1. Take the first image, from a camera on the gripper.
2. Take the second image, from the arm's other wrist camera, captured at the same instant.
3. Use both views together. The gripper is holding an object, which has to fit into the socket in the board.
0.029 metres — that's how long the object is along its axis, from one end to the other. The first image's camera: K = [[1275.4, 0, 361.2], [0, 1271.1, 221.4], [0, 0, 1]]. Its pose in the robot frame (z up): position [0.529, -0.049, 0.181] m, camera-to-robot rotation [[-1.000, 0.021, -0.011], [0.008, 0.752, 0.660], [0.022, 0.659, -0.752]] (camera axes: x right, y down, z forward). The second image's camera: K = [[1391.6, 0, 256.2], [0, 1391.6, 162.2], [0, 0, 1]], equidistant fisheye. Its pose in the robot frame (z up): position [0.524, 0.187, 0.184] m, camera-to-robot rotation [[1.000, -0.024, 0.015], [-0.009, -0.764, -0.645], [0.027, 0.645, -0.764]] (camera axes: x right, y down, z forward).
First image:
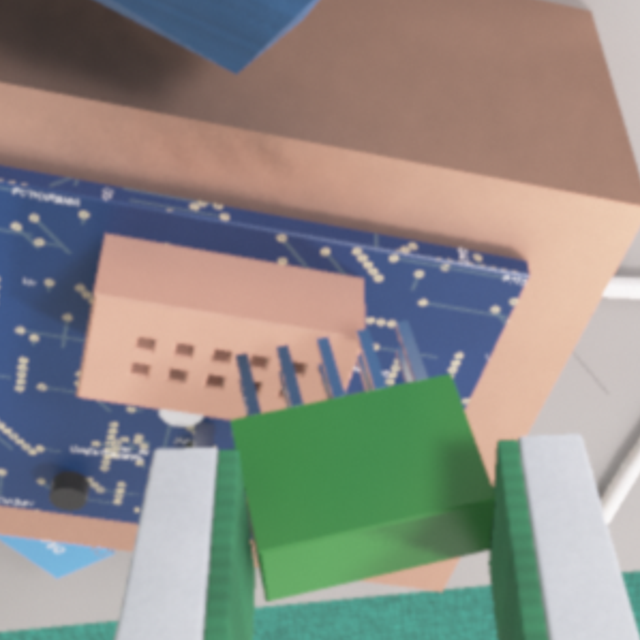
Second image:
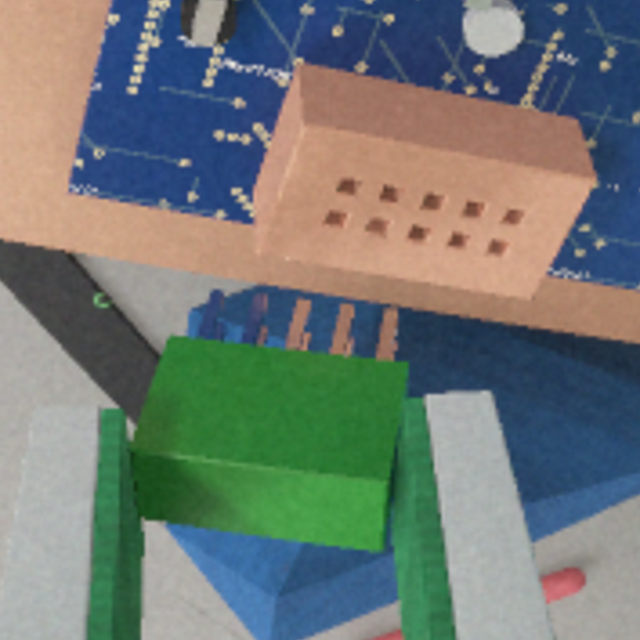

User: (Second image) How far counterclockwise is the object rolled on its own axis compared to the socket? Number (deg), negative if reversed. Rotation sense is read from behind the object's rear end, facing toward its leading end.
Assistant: 16

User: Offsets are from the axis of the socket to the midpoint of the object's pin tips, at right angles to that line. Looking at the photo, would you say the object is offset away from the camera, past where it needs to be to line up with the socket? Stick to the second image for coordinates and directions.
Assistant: Yes

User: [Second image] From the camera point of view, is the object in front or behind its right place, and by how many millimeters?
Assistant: Behind, 8 mm

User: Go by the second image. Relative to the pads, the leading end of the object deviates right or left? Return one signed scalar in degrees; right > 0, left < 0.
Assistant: 12

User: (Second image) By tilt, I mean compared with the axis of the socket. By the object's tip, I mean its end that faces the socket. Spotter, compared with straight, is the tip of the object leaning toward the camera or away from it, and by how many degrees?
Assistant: Away from the camera, 6°

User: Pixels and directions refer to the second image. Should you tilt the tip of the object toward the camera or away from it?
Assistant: toward

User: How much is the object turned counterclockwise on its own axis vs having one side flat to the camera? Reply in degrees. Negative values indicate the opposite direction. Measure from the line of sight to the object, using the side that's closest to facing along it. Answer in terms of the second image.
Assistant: 10

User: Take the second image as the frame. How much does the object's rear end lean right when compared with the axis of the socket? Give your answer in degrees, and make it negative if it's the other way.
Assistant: -12

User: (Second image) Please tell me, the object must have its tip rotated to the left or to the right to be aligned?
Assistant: To the left.

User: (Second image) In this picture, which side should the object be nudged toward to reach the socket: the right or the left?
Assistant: It should be nudged toward the right.

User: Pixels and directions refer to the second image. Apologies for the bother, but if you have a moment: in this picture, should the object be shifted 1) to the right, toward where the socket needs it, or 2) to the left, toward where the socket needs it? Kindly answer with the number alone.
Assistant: 1
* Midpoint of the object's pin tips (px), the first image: [323, 353]
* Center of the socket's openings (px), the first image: [217, 369]
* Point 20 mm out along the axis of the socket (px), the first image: [207, 491]
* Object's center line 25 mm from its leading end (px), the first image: [372, 524]
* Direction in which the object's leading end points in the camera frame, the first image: [-0.24, -0.70, 0.67]
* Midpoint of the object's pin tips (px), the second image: [304, 320]
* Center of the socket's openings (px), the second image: [426, 219]
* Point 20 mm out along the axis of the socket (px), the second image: [447, 347]
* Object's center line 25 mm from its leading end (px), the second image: [264, 478]
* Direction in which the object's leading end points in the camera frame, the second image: [0.19, -0.57, 0.80]
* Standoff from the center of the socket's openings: 0.006 m
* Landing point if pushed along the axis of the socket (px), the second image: [301, 281]
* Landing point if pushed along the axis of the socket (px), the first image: [323, 317]

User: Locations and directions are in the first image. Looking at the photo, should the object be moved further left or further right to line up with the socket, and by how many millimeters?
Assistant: Further left, 14 mm

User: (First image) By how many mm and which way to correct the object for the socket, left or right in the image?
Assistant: 14 mm left

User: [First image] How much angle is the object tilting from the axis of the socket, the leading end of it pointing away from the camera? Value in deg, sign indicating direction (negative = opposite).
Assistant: -4

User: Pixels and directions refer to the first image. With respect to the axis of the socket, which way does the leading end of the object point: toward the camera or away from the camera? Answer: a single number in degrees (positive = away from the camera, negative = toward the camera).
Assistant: -4
